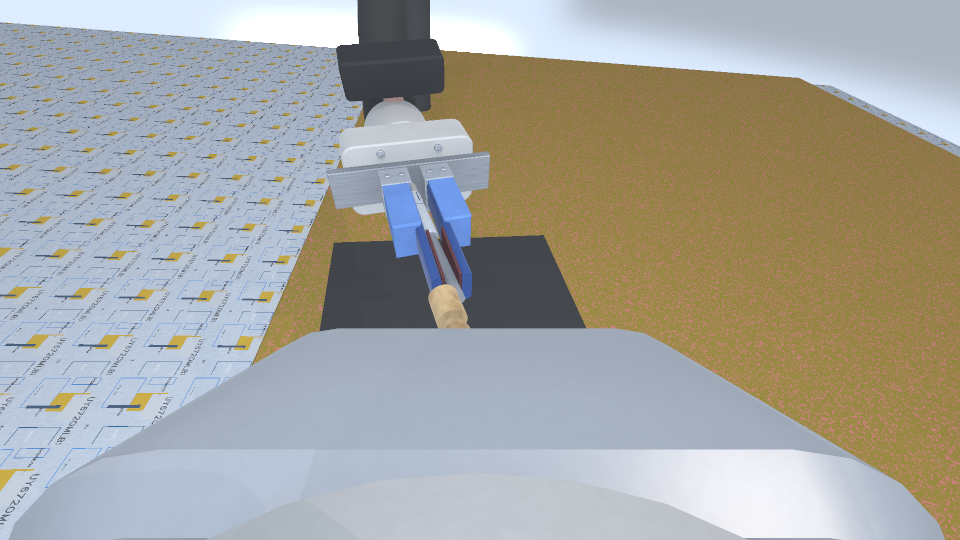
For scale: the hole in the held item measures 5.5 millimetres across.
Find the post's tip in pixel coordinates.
(459, 299)
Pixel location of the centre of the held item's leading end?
(442, 295)
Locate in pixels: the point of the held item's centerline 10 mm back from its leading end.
(448, 311)
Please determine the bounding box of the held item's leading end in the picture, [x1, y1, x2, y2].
[428, 284, 456, 306]
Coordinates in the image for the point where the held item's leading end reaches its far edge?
(446, 304)
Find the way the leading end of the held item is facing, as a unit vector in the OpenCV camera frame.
[-0.32, -0.61, 0.73]
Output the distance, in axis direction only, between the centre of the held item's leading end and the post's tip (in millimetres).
2.0 mm
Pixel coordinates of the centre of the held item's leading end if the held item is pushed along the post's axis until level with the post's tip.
(441, 292)
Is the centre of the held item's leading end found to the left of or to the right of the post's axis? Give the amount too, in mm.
Left, 6.0 mm
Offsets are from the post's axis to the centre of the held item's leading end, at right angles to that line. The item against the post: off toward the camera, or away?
toward the camera
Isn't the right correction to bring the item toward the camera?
No
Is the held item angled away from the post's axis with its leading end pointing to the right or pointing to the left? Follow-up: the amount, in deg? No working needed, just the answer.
Right, 0.8°
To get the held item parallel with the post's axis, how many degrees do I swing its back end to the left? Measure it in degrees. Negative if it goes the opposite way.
-0.8
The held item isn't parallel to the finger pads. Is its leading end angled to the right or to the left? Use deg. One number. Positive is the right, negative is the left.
-18.4
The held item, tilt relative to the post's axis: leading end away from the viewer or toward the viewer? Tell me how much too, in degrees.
Away, 5.4°
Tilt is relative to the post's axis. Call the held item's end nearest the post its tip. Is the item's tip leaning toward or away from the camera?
It's leaning away from the camera.
